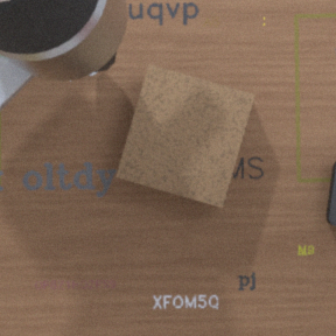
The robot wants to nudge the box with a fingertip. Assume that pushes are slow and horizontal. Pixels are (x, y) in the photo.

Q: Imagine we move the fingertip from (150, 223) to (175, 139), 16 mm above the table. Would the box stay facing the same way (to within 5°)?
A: No
